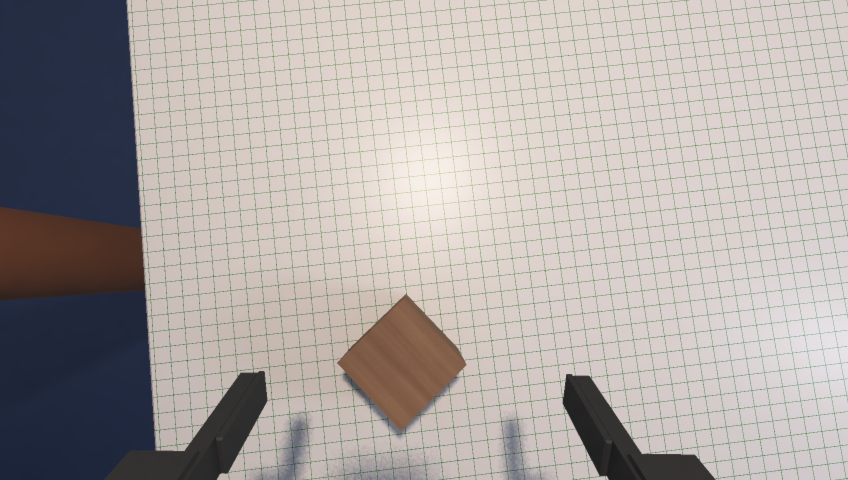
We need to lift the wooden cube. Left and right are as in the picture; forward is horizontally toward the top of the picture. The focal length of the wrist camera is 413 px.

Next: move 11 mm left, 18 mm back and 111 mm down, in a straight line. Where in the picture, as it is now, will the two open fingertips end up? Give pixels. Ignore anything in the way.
(317, 364) and (478, 366)

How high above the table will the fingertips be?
9 mm

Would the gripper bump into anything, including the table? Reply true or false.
false

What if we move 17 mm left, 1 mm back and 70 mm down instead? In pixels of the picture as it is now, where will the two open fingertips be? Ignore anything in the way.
(284, 347) and (477, 349)

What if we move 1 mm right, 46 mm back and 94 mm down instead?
(330, 426) and (505, 427)

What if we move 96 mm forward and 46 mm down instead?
(310, 133) and (521, 137)

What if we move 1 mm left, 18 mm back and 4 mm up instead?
(256, 450) and (565, 452)

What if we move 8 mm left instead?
(241, 385) and (538, 388)

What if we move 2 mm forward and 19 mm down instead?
(286, 365) and (545, 367)

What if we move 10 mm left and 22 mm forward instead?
(236, 315) and (530, 318)

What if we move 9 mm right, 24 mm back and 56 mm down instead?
(331, 406) and (541, 408)
